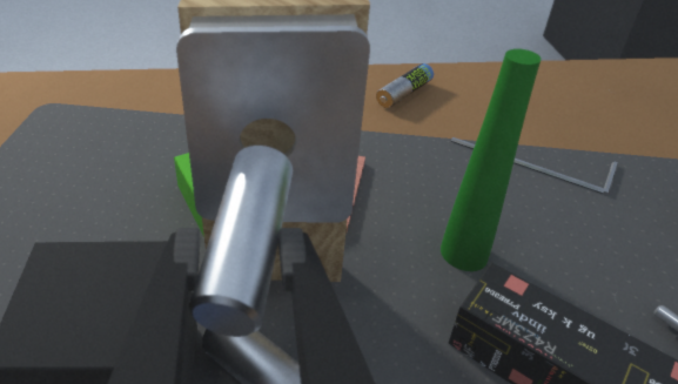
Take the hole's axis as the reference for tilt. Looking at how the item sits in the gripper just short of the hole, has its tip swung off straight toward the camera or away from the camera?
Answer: Its tip has swung 7° toward the camera.
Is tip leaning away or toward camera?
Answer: toward
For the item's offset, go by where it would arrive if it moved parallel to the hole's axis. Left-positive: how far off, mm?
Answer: 0.8 mm
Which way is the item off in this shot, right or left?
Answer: It's off to the left.
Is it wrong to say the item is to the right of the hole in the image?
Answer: Yes
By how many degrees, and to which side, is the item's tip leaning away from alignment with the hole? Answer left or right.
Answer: 9 degrees, right
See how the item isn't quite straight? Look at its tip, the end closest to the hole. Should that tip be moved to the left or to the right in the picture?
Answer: Left
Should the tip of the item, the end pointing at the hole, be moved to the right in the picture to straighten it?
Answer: No
